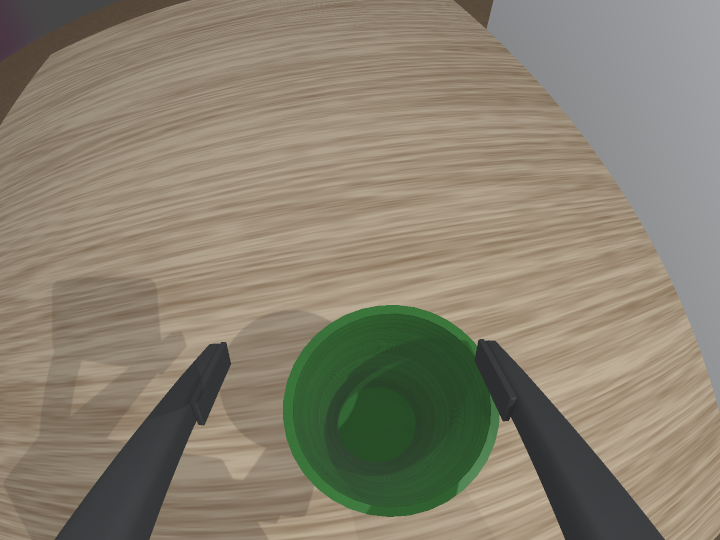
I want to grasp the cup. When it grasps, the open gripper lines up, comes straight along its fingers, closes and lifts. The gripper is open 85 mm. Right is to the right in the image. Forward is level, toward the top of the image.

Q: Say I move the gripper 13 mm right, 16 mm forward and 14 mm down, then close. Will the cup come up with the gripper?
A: No
